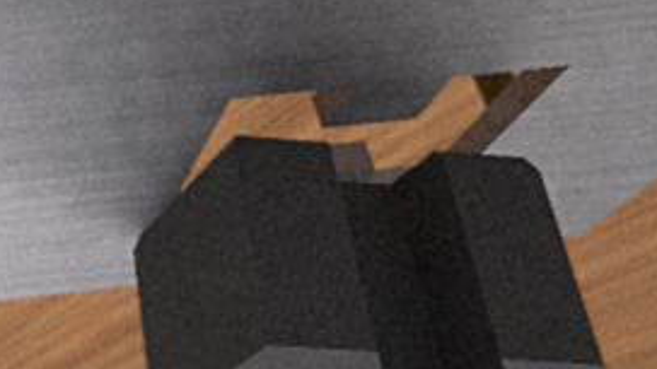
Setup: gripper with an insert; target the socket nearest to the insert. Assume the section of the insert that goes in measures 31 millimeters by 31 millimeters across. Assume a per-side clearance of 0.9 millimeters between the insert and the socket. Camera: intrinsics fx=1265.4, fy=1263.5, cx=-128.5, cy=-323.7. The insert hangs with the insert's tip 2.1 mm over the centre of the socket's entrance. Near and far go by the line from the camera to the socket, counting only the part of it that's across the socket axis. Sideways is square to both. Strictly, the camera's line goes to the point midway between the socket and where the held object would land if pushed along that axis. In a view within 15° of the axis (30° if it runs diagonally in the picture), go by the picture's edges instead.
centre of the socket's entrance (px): (349, 149)
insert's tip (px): (318, 198)
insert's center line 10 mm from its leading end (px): (340, 300)
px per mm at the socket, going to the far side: 3.2
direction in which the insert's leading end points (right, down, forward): [0.01, -0.75, 0.66]
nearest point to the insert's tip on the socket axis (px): (357, 170)
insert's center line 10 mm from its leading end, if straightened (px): (351, 300)
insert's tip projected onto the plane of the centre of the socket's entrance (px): (311, 178)
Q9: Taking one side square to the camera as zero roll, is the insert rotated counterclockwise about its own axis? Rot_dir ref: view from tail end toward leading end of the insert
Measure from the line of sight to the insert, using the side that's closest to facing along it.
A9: no
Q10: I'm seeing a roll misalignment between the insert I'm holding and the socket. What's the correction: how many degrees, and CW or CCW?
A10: 8° CCW
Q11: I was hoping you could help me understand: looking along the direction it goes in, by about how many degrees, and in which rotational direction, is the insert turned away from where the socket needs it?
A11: 8° clockwise
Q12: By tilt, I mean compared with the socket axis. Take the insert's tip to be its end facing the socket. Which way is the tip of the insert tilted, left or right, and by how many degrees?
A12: Right, 6 degrees
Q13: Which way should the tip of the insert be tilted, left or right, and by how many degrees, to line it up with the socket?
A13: Left, 6 degrees
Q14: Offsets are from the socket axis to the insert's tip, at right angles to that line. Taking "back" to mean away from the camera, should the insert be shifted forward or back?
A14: forward
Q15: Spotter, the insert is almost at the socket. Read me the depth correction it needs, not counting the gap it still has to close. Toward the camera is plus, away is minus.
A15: +6 mm
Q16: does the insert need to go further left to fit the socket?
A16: no
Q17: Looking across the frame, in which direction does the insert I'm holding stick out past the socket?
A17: To the left.
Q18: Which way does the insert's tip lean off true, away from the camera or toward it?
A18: Away
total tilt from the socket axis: 7°
